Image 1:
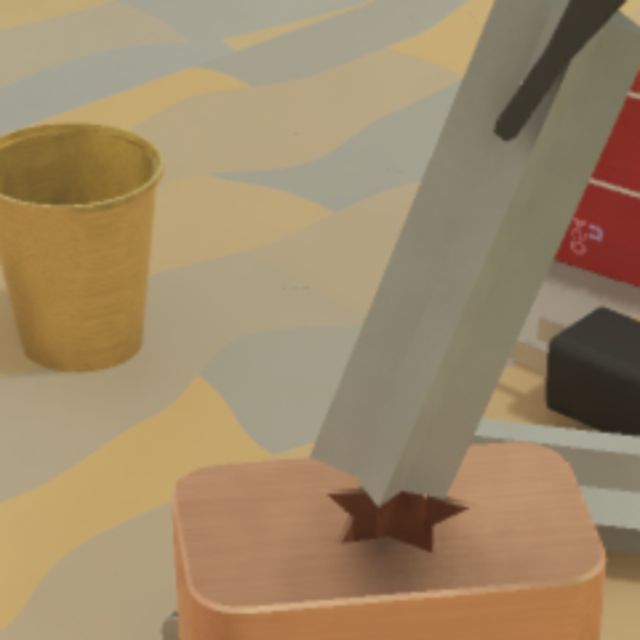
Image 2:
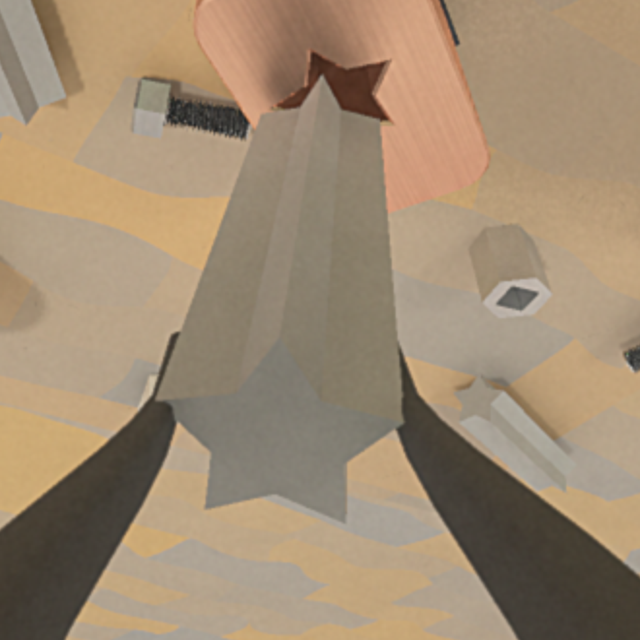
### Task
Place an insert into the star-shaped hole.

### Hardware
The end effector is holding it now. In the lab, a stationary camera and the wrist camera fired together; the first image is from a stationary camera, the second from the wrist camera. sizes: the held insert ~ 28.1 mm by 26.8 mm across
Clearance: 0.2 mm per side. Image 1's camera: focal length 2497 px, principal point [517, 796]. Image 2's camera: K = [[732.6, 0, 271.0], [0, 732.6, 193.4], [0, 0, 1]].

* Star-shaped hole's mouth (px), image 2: [337, 100]
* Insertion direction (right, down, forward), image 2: [0.00, -0.69, 0.72]
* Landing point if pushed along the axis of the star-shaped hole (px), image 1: [377, 494]
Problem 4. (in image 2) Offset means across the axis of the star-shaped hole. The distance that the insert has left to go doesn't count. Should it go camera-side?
Yes.
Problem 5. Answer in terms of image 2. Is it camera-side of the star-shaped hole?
No.
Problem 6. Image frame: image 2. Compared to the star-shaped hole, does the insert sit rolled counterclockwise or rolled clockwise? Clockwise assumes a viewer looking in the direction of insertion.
Clockwise
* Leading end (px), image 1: [377, 465]
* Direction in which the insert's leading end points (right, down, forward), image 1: [-0.37, 0.72, 0.58]
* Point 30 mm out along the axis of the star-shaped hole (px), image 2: [346, 185]
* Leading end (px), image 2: [319, 134]
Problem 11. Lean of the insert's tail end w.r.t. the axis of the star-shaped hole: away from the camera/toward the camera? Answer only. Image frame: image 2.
Toward
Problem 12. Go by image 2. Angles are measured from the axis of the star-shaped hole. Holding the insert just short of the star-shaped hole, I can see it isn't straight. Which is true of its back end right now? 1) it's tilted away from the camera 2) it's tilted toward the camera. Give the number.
2
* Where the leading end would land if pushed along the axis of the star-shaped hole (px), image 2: [318, 117]
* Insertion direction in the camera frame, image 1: [-0.04, 0.76, 0.64]
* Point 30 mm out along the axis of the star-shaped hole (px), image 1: [397, 377]
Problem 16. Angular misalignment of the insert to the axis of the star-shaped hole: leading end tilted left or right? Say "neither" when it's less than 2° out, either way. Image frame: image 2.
Right
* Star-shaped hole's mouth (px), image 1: [395, 510]
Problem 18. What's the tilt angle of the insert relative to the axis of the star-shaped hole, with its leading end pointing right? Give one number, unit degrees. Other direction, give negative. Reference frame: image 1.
-20
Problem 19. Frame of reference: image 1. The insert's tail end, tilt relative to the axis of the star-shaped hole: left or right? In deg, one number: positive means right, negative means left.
20
